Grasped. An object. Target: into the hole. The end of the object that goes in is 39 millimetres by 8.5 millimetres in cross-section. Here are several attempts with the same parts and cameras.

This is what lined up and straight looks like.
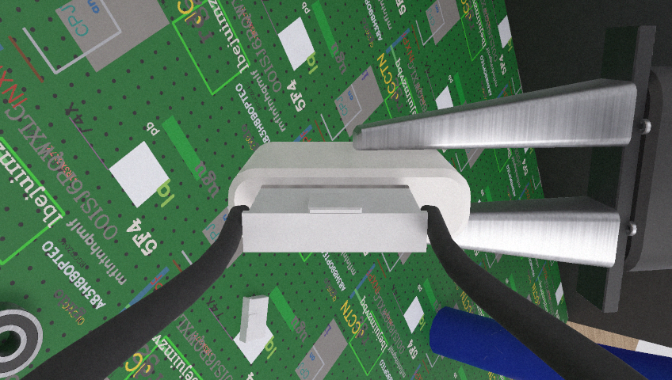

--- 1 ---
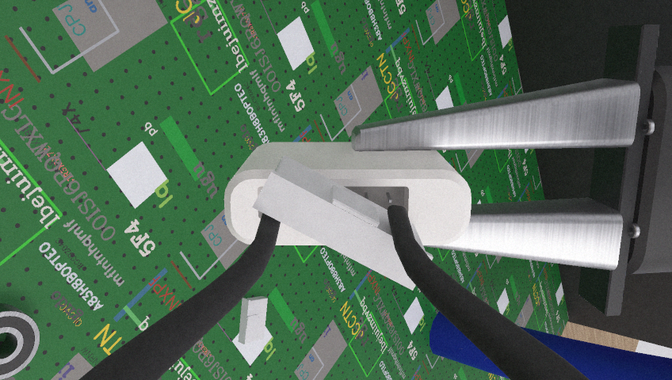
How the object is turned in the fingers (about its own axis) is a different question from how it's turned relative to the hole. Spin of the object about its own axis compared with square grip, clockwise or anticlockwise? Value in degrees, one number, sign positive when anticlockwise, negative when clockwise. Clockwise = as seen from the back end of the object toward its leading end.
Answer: -28.9
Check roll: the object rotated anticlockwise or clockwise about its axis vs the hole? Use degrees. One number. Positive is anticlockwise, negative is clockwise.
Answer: -28.9
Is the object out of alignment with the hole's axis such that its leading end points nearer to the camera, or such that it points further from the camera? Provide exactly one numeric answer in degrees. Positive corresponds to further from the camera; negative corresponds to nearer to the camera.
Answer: 0.0
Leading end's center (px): (342, 203)
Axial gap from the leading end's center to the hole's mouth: 0 mm

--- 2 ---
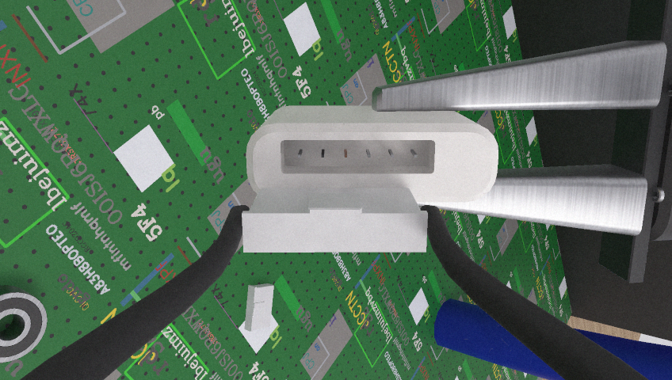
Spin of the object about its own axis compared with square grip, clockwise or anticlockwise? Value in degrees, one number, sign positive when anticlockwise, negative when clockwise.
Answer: 0.0
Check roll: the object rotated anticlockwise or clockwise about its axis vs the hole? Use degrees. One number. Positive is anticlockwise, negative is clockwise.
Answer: 0.0
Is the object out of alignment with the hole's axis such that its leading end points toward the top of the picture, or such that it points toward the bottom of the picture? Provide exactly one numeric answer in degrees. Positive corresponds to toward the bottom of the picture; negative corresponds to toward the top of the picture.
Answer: -0.2
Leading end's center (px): (334, 203)
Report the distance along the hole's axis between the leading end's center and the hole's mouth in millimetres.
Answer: Hard to tell when looking along the axis: roughly 0 to 7 mm. A look from the side would help.

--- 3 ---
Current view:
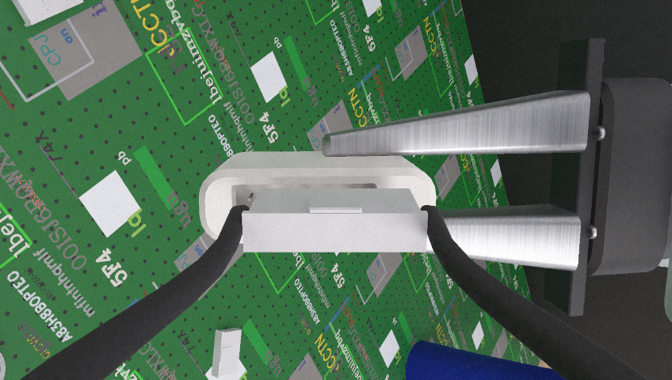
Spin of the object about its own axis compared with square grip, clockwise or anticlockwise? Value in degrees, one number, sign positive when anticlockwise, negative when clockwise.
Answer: 0.0
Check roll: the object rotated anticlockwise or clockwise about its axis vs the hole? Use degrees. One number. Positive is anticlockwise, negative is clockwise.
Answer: 0.0
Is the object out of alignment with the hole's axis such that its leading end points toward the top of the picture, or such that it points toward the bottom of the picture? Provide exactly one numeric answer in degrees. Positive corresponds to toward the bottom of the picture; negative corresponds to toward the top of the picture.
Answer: -4.3
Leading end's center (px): (335, 203)
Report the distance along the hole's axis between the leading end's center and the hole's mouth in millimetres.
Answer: Hard to tell when looking along the axis: roughly 0 to 14 mm. A look from the side would help.

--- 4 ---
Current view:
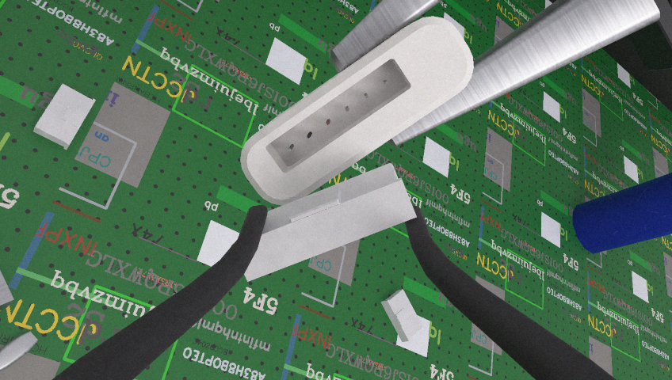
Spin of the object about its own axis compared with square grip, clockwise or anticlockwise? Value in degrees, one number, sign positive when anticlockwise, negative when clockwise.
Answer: +22.4
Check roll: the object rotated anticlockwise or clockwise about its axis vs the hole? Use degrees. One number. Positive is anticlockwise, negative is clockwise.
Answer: -12.3
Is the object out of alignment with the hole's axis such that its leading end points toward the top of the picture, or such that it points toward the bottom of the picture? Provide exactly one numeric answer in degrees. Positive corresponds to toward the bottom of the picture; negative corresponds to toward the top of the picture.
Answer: -0.4
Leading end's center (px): (327, 204)
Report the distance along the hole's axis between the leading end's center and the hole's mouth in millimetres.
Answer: Hard to tell when looking along the axis: roughly 0 to 7 mm. A look from the side would help.

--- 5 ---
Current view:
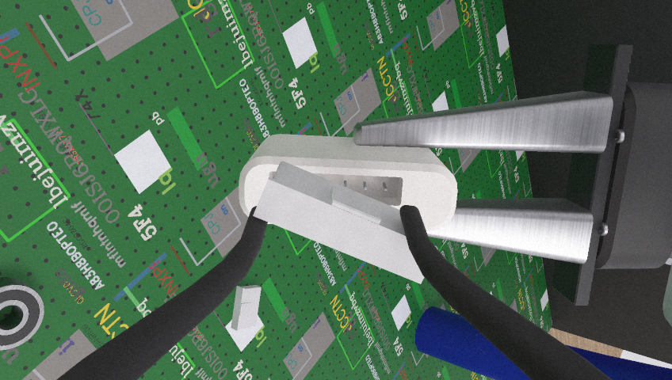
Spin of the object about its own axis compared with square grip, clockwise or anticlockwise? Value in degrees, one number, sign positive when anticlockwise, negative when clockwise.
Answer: -23.3
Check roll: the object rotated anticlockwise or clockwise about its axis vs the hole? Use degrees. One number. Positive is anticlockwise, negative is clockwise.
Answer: -20.5
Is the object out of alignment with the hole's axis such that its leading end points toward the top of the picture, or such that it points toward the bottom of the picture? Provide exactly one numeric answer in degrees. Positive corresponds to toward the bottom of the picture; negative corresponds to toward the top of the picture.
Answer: 0.0
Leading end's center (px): (344, 203)
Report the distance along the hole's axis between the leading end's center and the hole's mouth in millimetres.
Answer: Hard to tell when looking along the axis: roughly 10 to 28 mm. A look from the side would help.

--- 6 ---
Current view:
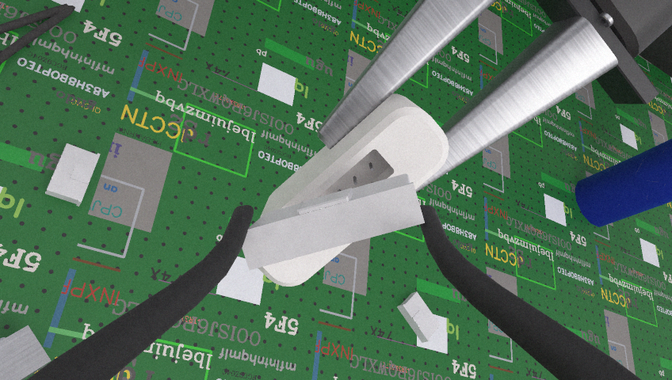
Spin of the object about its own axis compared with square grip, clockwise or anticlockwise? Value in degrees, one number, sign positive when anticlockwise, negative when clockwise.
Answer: +16.8
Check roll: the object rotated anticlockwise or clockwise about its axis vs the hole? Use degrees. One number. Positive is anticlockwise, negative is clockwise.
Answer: -24.6
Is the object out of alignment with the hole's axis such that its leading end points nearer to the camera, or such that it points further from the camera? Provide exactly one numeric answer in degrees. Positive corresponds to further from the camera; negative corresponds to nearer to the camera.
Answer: +6.0
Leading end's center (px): (339, 208)
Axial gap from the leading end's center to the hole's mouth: 10 mm

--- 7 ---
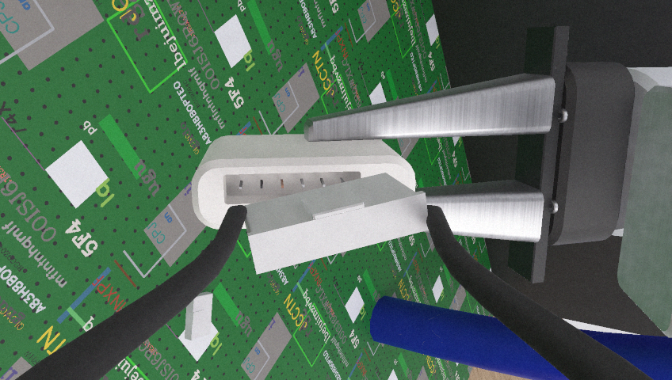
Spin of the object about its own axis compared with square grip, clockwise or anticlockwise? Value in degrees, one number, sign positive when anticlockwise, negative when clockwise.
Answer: +9.6
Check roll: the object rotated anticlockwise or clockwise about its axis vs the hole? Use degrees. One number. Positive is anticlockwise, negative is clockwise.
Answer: +9.6
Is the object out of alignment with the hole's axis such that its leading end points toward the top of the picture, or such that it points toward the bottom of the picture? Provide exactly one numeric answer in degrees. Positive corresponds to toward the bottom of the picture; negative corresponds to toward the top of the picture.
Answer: -0.3
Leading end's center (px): (318, 203)
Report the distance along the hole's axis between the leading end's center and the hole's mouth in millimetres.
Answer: Hard to tell when looking along the axis: roughly 7 to 25 mm. A look from the side would help.
